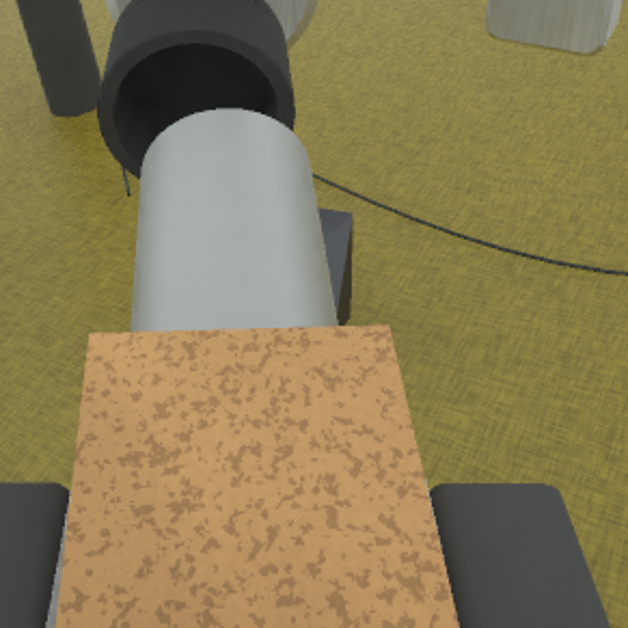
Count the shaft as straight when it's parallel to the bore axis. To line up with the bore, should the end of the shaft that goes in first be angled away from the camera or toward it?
away
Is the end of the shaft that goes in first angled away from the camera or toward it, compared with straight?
toward
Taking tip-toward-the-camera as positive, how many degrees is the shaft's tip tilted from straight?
4.4 degrees
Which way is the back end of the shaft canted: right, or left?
It's canted right.
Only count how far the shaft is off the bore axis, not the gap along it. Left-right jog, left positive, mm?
5.3 mm
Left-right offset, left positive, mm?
-5.3 mm
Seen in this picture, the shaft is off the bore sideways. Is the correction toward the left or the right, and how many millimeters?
Toward the left, 5.3 mm
